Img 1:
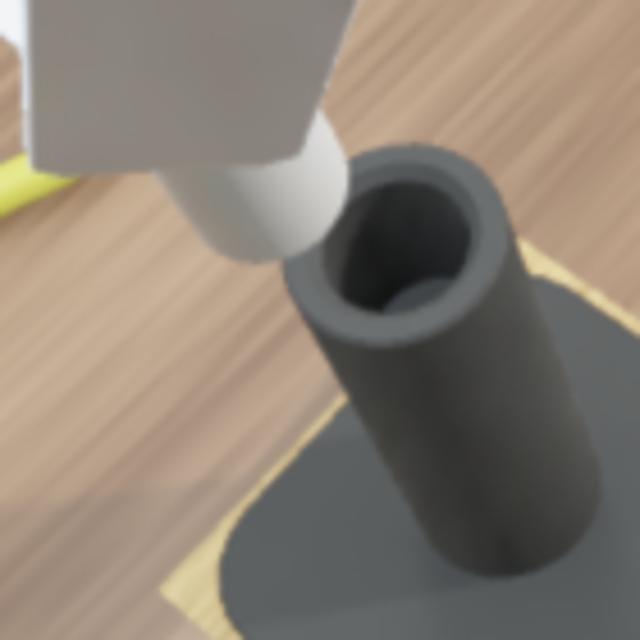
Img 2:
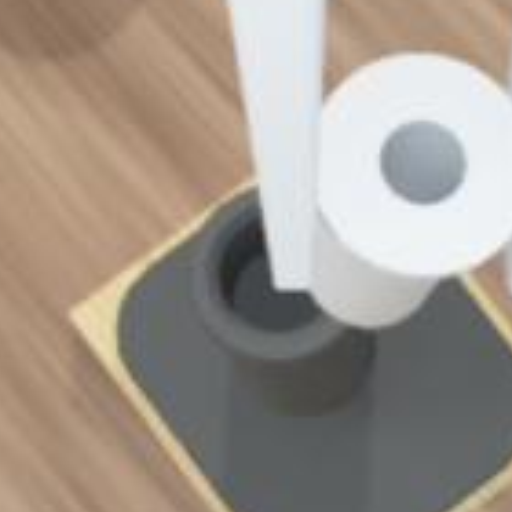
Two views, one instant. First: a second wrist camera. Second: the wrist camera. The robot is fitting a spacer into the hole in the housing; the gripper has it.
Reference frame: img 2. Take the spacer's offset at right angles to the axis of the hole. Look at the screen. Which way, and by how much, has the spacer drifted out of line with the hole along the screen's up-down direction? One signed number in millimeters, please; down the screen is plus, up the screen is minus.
+4.4 mm
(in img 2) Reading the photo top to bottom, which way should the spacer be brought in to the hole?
Toward the top
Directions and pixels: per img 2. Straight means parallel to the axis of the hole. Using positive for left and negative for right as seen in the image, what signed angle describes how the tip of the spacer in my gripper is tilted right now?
7°
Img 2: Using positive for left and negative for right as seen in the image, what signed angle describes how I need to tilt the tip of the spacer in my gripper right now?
-7°
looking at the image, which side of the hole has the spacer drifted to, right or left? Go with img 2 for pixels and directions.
right
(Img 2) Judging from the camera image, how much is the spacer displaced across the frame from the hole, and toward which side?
9.8 mm toward the right
